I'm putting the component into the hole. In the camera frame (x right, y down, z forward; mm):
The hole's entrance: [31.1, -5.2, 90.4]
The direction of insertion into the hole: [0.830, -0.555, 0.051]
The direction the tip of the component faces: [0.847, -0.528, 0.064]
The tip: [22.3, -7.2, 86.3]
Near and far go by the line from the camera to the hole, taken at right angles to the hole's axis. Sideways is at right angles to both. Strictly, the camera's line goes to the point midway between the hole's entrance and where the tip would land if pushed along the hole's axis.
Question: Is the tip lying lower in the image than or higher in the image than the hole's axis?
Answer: Higher

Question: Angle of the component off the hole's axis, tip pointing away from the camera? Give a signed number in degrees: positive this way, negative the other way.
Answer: 1

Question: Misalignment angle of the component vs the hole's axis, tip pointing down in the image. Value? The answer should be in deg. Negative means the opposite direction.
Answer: 2

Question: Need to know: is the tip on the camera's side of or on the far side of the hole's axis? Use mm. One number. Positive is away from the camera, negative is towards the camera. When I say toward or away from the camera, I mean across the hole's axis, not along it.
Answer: -4.5
